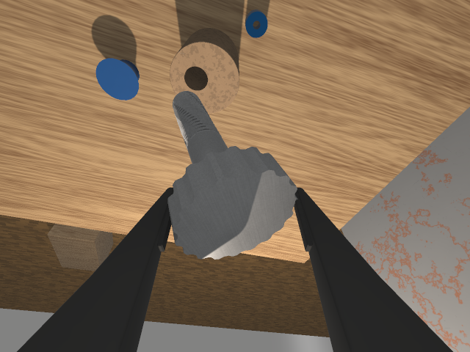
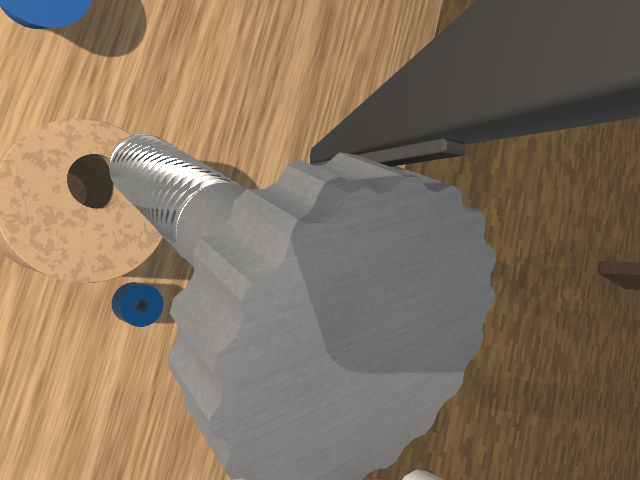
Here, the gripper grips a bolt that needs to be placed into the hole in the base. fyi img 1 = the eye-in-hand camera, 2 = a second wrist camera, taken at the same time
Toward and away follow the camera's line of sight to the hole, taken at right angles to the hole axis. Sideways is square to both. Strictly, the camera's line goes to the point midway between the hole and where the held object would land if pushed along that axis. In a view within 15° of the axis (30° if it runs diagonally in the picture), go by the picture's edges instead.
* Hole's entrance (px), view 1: (196, 78)
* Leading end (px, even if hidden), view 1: (186, 104)
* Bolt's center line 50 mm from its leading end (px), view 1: (203, 141)
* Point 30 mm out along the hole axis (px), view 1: (191, 91)
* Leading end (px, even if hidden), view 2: (143, 166)
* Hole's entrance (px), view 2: (96, 181)
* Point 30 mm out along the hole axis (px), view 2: (119, 173)
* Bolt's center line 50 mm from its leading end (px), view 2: (210, 219)
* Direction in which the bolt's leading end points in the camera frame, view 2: [-0.56, -0.34, 0.75]
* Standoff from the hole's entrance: 54 mm
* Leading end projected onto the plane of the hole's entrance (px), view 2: (97, 182)
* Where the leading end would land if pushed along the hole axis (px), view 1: (196, 78)

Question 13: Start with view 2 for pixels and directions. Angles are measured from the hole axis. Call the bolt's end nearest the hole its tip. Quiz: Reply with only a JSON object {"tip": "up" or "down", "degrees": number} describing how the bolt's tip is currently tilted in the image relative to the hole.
{"tip": "up", "degrees": 19.8}

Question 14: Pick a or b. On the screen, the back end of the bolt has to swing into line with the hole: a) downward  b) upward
b

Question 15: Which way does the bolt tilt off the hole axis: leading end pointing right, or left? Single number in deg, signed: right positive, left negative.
0.5

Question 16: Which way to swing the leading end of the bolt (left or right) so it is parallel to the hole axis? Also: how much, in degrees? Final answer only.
Left, 0.5°

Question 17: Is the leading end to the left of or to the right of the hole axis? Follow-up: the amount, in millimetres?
0 mm
